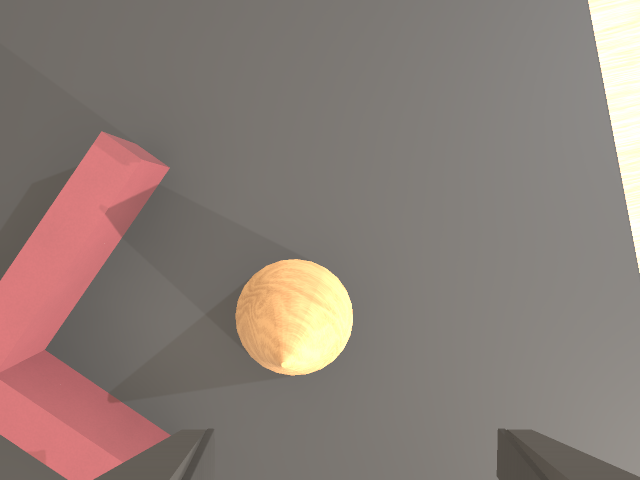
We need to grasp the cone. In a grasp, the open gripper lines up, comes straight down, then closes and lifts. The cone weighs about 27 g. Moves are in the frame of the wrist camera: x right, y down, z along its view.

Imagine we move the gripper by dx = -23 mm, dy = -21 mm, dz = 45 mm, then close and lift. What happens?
It's held firmly, and lifts cleanly.

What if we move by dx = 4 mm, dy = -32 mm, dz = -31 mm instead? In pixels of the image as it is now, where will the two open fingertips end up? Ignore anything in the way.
(198, 359) and (575, 359)

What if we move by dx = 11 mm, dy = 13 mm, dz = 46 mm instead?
(275, 430) and (480, 430)

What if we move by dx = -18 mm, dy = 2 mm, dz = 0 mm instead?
(145, 461) and (427, 460)

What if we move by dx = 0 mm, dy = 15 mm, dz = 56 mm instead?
(248, 425) and (441, 425)
